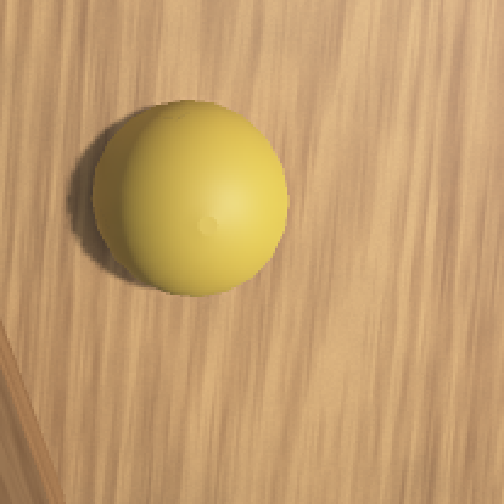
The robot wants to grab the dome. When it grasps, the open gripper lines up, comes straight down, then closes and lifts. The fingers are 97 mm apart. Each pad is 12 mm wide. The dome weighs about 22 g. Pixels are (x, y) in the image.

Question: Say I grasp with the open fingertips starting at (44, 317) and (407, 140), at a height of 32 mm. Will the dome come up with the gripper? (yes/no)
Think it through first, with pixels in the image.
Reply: Way in: clear.
Between the pads: nothing. They close 6 mm short of it.
Answer: no
